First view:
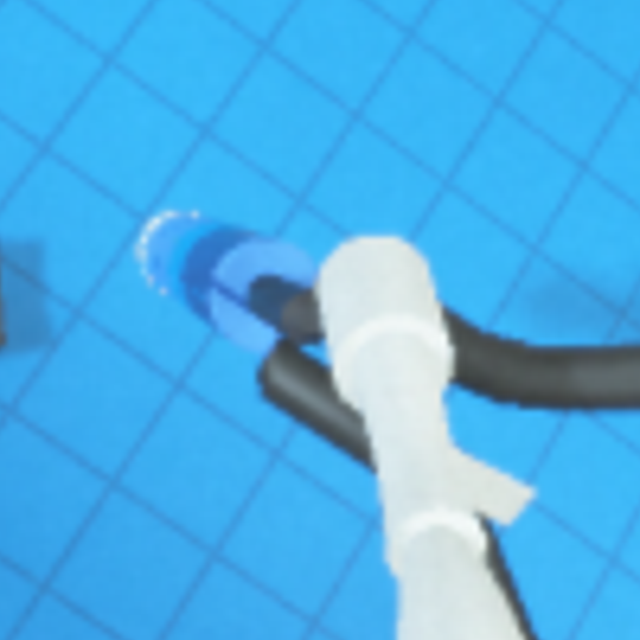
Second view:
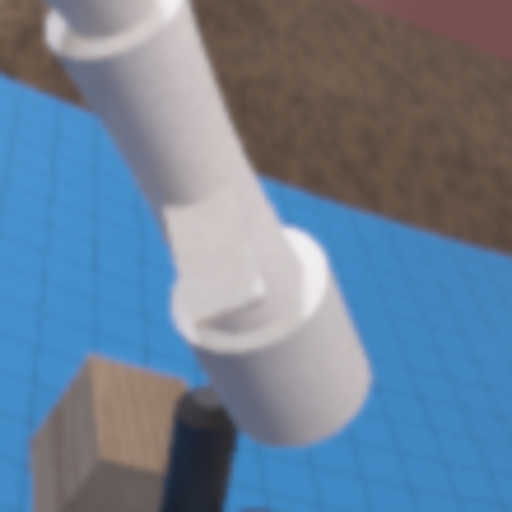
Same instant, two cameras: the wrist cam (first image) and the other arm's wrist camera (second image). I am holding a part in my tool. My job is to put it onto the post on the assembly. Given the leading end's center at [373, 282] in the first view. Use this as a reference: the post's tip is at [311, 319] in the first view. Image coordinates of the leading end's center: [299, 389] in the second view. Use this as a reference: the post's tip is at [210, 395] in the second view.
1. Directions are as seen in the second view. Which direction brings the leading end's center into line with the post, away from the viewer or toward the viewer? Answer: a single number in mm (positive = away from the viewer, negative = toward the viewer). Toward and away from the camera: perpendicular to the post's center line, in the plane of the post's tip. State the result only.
1.0

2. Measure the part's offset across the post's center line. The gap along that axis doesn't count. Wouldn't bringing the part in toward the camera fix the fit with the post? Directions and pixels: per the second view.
No

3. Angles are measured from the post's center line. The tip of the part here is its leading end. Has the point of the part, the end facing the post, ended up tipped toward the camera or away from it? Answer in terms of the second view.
Away from it

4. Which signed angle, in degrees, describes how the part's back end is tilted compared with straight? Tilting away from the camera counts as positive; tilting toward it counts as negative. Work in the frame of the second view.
-20°

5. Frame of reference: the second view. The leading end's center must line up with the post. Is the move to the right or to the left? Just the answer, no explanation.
left

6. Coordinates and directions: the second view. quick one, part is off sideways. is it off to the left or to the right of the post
to the right

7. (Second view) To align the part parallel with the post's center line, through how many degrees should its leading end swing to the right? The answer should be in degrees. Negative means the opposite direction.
-19

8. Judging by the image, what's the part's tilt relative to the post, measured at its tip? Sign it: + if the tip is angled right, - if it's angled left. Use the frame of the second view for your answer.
19°

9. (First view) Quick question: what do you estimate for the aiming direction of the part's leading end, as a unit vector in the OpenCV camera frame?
[-0.15, -0.50, 0.85]

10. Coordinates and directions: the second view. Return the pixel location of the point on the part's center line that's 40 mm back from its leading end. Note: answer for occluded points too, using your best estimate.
[130, 44]

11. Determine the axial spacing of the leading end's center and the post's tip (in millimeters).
2.5 mm

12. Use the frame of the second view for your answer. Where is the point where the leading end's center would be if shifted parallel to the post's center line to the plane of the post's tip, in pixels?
[294, 412]

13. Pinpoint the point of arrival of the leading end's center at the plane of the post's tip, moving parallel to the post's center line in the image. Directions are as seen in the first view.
[368, 281]
